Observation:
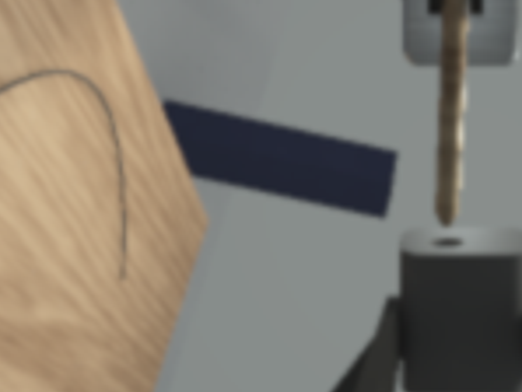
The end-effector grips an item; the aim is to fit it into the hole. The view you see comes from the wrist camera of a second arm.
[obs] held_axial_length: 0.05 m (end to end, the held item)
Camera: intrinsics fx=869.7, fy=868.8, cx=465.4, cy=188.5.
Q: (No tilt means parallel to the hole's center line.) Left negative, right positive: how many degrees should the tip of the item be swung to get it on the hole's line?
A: 2°

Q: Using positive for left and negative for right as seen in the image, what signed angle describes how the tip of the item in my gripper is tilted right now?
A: 2°
